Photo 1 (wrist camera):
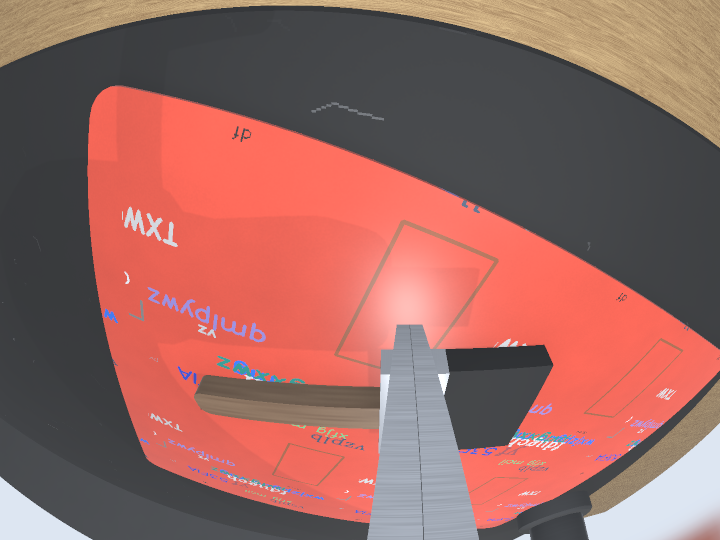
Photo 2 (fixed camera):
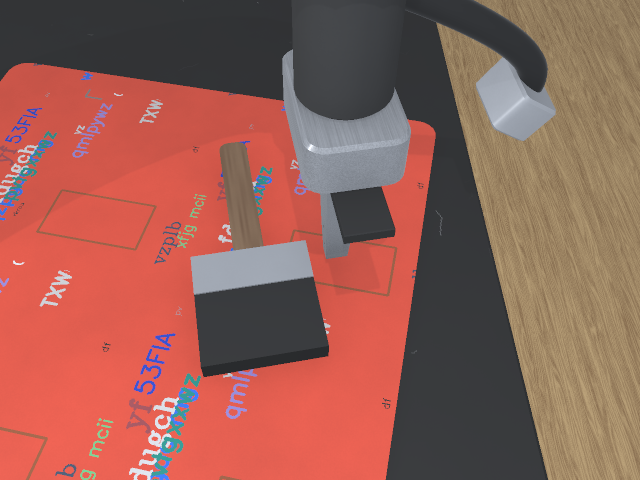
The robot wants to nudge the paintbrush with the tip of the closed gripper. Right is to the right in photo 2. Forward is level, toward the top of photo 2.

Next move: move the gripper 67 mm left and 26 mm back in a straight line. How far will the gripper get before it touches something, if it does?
About 10 mm
